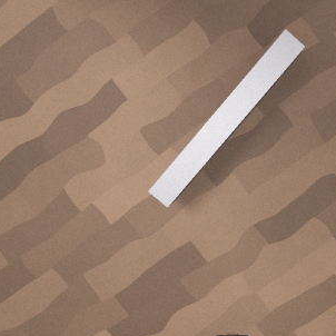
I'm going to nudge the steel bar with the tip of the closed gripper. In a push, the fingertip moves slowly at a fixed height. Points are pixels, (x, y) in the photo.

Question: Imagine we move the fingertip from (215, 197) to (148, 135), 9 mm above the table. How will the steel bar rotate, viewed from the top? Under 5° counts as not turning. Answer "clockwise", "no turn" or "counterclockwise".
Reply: clockwise
